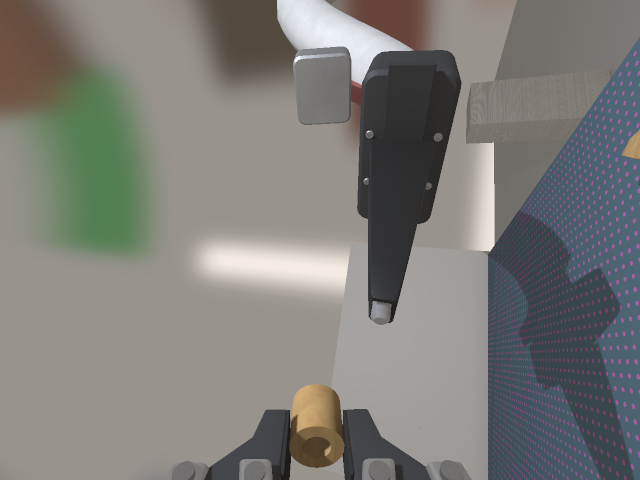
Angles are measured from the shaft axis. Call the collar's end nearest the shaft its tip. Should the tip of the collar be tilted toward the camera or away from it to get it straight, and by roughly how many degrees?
Toward the camera, 26°
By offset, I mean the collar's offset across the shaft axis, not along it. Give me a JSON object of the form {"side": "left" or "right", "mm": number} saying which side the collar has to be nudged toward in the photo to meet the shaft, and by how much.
{"side": "right", "mm": 16}
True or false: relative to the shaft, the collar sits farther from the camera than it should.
True
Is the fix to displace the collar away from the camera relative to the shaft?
No
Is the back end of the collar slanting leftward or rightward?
It slants rightward.
